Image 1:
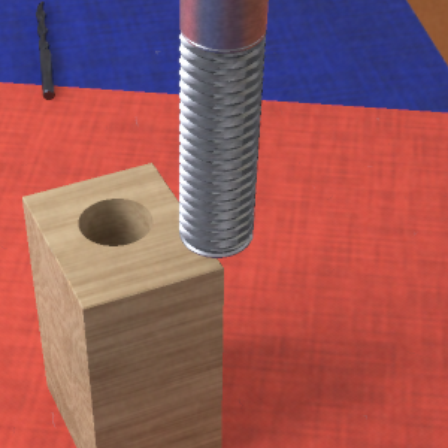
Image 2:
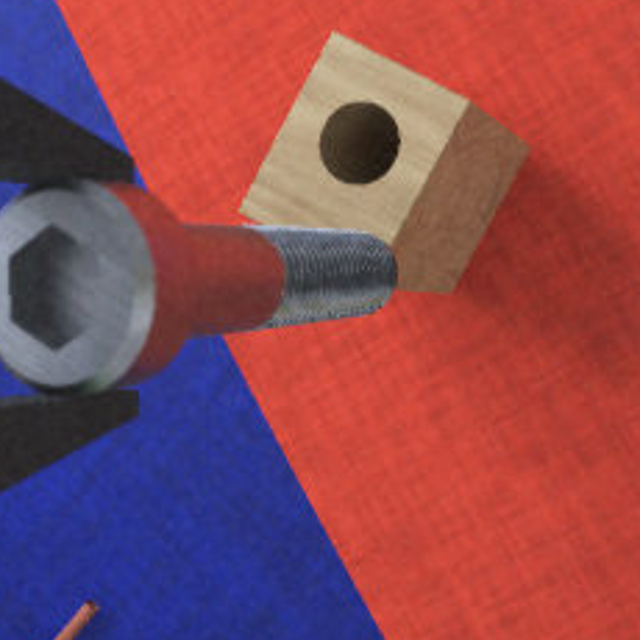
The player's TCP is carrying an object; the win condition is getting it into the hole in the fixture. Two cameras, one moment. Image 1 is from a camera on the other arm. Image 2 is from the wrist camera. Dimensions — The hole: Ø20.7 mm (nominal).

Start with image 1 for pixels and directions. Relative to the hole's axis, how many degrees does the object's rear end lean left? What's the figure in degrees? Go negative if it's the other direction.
-1

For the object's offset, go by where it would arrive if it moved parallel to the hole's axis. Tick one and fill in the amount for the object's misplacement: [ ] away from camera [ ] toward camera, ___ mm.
Toward camera, 18 mm

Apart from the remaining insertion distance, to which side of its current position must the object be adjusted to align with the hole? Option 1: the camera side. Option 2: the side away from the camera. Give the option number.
2

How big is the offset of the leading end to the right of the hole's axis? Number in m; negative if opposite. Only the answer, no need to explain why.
0.027

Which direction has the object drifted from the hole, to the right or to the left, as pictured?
It has drifted to the right.

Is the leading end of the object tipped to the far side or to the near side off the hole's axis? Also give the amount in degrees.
Far side, 3 degrees

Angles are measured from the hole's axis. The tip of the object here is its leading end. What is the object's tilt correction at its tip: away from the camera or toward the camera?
The tip needs 3° toward the camera.
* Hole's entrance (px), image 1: (115,221)
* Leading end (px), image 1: (216,234)
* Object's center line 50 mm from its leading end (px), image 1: (221,75)
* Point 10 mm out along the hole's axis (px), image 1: (113,193)
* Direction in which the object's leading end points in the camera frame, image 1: [-0.01, 0.66, 0.75]
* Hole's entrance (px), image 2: (359,142)
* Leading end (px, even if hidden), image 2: (359,273)
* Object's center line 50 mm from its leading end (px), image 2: (267,277)
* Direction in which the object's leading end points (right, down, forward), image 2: [0.30, -0.09, 0.95]
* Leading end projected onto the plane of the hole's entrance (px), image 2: (372,274)
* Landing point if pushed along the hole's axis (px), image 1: (215,260)

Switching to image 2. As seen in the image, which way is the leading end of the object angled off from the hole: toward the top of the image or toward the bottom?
top

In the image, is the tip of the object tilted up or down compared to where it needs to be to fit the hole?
up
